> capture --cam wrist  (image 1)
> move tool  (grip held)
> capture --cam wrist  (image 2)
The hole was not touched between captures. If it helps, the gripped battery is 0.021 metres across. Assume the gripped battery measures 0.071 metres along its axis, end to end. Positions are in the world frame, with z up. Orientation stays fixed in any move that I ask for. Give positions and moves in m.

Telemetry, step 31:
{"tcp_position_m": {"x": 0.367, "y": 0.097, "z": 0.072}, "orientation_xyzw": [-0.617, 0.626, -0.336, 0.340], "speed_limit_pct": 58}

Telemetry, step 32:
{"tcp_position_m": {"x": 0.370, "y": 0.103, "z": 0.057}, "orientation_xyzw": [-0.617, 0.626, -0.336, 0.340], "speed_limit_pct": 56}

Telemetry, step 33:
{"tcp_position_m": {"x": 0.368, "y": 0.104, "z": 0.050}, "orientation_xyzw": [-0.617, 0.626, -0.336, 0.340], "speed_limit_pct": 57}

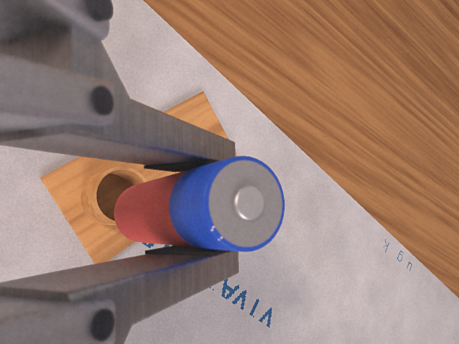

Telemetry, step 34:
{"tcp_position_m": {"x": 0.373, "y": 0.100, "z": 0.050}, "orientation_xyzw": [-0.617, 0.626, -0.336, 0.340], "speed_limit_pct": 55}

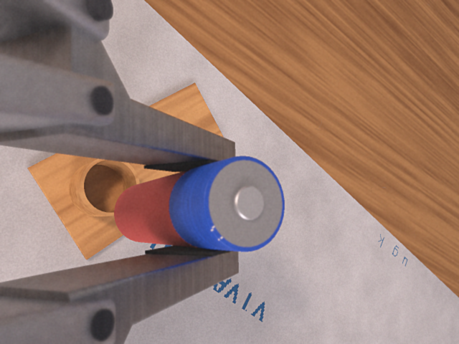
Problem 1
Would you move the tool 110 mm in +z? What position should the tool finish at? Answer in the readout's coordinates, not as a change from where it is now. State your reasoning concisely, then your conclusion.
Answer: Now at {"x": 0.373, "y": 0.100, "z": 0.050}
Move by {"x": 0.000, "y": 0.000, "z": 0.110}
x: 0.373 + 0.000 = 0.373
y: 0.100 + 0.000 = 0.100
z: 0.050 + 0.110 = 0.160
=> {"x": 0.373, "y": 0.100, "z": 0.160}
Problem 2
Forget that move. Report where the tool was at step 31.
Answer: {"x": 0.367, "y": 0.097, "z": 0.072}
